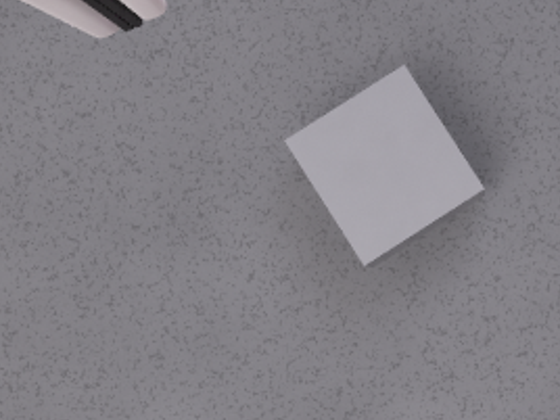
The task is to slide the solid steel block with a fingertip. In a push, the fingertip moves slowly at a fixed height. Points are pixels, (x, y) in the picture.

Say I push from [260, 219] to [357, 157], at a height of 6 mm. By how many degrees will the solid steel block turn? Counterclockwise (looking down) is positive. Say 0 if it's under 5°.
-24
